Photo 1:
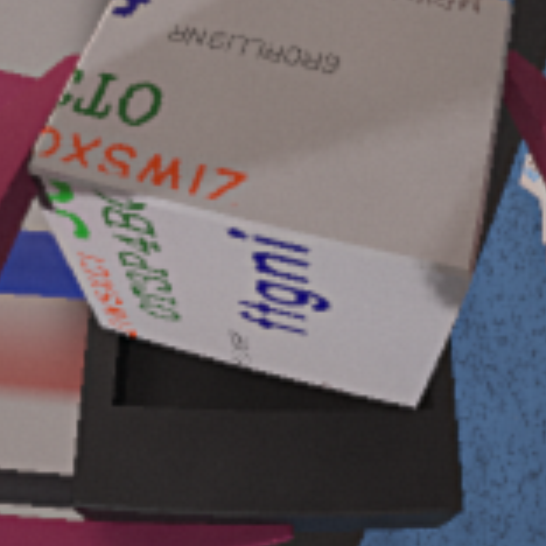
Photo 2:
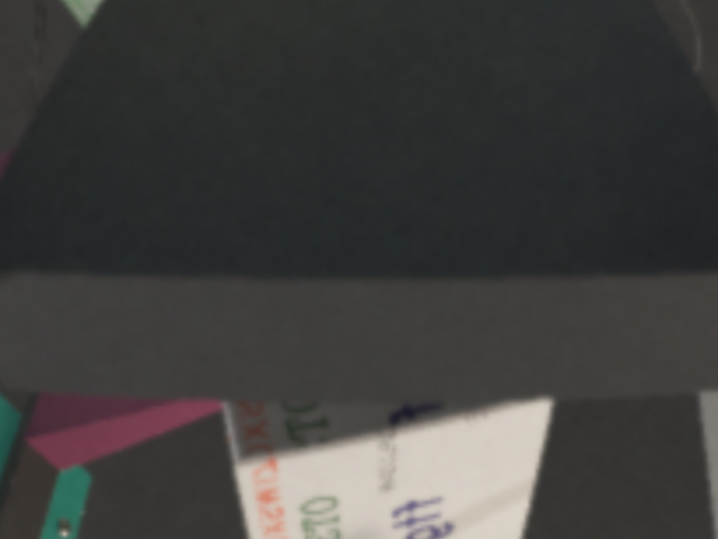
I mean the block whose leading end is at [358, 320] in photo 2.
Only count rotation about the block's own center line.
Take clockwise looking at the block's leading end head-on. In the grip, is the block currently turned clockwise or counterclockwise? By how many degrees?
15 degrees counterclockwise

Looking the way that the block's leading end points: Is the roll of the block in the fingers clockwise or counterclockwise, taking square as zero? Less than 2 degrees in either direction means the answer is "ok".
clockwise
